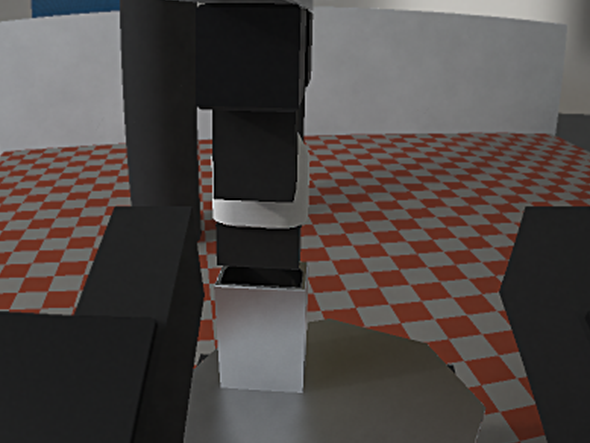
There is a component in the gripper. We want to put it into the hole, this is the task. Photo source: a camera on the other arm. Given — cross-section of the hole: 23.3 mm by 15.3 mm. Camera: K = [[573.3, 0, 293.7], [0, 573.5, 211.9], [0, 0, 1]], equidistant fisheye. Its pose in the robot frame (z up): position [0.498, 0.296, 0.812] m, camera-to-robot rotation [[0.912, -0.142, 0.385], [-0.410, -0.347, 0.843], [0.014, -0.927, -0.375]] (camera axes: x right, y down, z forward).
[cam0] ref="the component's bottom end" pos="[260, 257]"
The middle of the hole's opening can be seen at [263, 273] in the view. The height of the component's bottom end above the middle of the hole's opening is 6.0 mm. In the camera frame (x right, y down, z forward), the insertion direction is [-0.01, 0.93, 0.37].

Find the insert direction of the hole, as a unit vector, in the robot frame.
[0.00, 0.00, -1.00]

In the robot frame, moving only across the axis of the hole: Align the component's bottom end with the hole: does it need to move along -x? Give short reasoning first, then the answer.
Move right ≈ 0.7 mm, along [0.93, -0.36, 0.00]
Move farther from the camera ≈ 1.8 mm, along [0.36, 0.93, 0.00]
x: 0.7 × 0.93 + 1.8 × 0.36 = 1.3 mm
So: no

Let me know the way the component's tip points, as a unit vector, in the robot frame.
[-0.03, -0.04, -1.00]

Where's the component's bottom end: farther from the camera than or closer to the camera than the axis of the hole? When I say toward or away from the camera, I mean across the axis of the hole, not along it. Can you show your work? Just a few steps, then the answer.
Tip at [260, 257], hole at [263, 273]
Gap along the axis ≈ 6.0 mm
Pushed straight in, it lands at [260, 275]
Its miss has a component of 2.8 px closer to the camera
Scale that way ≈ 1.6 px/mm
Offset = 2.8 / 1.6 = 1.7 mm
So: closer

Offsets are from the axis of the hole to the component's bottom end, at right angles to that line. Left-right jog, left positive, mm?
-0.7 mm

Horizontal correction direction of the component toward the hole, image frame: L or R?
R
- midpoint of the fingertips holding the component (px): [263, 177]
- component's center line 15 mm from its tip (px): [260, 208]
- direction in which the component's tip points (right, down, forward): [-0.03, 0.94, 0.33]
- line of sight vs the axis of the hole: 62°
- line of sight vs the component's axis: 66°
